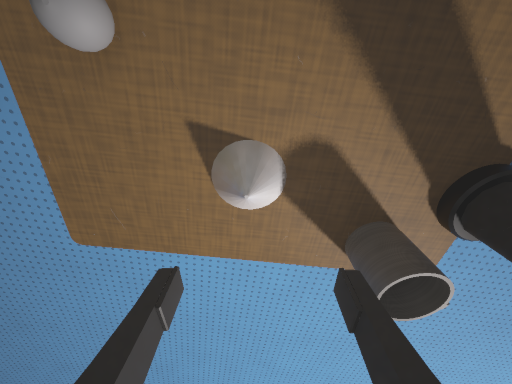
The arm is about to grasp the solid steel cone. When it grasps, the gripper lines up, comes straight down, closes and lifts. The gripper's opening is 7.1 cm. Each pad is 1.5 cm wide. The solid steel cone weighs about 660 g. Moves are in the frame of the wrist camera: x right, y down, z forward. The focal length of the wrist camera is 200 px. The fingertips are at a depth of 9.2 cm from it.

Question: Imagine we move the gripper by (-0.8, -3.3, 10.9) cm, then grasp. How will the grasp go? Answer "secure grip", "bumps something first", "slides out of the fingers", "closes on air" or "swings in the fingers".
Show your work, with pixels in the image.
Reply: Open fingertips: (213, 198) and (284, 199)
Their height above the table: 2.9 cm
Way in: clear.
The fingers overlap it by 1.4 cm from their tips.
They meet a corner or a slope.
That's too steep for friction to hold.
Answer: slides out of the fingers
